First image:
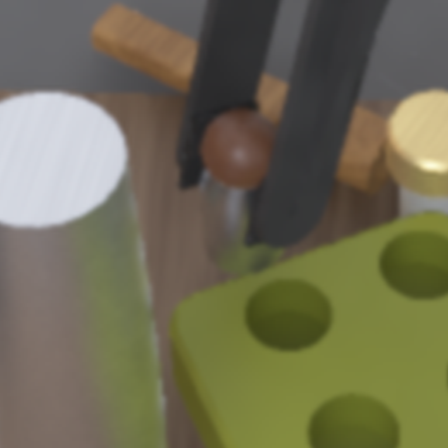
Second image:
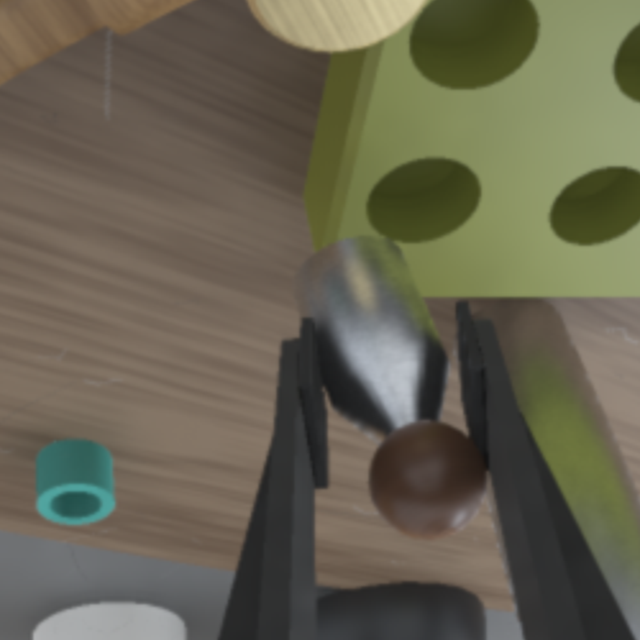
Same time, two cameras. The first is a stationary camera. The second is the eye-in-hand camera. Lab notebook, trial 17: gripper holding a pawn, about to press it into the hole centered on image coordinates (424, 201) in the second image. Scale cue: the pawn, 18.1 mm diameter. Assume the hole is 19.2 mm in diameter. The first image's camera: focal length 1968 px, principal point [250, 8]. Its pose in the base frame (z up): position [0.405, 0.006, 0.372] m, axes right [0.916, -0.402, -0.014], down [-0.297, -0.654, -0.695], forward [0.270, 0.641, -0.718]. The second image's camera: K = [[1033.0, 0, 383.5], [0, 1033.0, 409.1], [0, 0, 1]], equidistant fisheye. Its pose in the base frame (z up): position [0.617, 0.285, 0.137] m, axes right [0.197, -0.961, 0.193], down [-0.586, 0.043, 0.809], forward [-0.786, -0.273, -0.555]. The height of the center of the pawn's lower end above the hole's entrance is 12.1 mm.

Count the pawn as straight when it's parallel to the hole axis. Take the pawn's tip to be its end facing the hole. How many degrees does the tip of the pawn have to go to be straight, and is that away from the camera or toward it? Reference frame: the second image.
5.9°, away from the camera
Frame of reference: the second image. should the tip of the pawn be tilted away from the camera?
yes
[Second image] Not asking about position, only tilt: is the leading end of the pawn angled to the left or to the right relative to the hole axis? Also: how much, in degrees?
6.2 deg left
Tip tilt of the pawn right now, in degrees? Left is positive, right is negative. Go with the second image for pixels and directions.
+6.2°
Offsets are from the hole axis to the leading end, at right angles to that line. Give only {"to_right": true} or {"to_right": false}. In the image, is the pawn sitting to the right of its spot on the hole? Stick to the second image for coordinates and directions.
{"to_right": false}
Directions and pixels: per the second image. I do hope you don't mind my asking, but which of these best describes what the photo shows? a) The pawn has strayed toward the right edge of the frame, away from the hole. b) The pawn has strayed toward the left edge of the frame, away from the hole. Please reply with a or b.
b
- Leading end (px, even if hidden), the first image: [244, 238]
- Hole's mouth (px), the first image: [288, 314]
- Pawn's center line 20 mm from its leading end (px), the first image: [243, 192]
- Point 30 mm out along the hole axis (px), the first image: [288, 229]
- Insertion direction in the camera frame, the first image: [0.01, 0.70, 0.72]
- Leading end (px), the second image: [347, 273]
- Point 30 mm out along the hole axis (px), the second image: [469, 344]
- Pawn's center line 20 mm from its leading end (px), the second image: [388, 379]
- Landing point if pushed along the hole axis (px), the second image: [334, 219]
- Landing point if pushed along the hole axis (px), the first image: [245, 272]
